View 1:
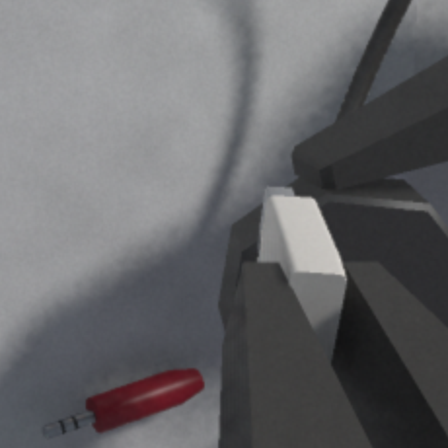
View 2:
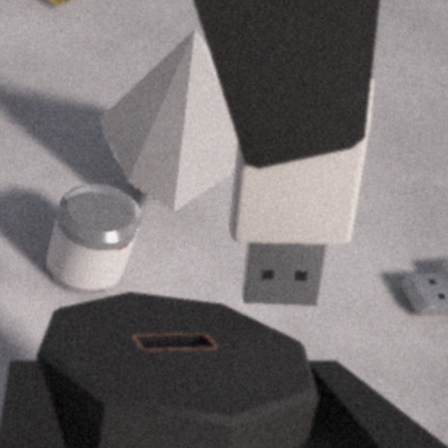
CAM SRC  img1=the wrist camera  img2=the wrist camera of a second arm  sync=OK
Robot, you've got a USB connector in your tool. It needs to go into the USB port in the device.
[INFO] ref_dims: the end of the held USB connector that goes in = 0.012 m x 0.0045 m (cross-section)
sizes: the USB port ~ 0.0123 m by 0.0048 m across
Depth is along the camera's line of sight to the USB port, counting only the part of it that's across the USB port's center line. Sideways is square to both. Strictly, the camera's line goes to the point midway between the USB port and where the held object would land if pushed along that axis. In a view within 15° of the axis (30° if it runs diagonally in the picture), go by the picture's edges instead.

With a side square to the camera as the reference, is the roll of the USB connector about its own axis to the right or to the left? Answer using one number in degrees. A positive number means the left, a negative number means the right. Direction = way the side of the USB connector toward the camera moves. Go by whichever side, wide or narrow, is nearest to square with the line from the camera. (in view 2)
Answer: -10.1

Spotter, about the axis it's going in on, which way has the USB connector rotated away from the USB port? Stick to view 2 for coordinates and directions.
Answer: Clockwise

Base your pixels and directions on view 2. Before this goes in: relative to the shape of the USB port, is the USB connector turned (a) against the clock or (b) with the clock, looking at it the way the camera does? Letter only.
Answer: b

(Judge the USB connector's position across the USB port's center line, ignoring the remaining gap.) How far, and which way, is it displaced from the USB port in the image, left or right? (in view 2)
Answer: 15.0 mm right

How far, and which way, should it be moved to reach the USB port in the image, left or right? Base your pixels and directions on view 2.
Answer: 15.0 mm left

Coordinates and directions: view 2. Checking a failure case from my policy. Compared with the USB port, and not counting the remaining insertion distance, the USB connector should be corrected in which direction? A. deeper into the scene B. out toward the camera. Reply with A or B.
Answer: B

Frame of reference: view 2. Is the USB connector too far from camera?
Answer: Yes

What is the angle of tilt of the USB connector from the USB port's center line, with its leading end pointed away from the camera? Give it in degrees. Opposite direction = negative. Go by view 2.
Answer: -1.2

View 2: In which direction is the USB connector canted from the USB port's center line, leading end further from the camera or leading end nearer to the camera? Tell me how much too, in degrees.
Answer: 1.2° nearer

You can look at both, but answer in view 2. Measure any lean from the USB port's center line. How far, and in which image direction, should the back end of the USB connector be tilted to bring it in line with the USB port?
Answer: 4.8° to the right
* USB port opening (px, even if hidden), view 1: (348, 308)
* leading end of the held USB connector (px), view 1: (274, 218)
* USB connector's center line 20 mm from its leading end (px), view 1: (290, 268)
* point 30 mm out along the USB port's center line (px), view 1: (396, 390)
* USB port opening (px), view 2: (174, 341)
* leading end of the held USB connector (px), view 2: (278, 300)
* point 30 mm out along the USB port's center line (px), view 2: (204, 170)
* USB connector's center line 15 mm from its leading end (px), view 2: (288, 220)
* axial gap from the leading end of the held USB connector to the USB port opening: 3.1 mm
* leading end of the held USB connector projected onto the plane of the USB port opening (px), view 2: (274, 315)
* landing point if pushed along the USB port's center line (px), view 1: (271, 212)
